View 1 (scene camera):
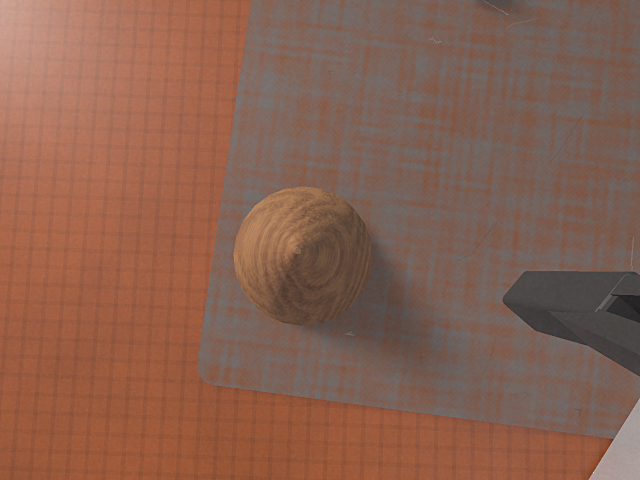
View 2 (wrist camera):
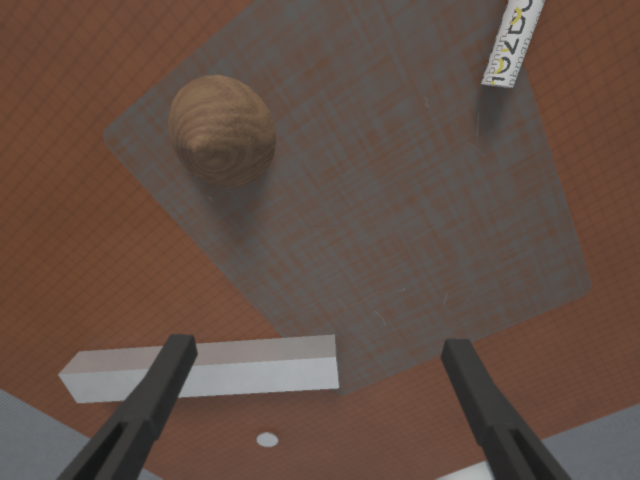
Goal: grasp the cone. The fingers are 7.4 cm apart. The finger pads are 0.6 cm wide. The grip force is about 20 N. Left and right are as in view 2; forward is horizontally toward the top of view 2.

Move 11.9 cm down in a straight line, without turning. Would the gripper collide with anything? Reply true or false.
false
